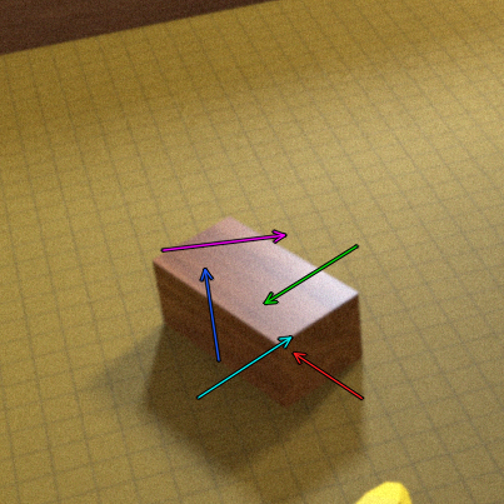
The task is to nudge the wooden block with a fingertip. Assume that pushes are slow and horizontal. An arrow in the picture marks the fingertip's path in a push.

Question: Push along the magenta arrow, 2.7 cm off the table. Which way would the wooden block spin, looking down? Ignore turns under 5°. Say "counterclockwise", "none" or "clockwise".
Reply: clockwise
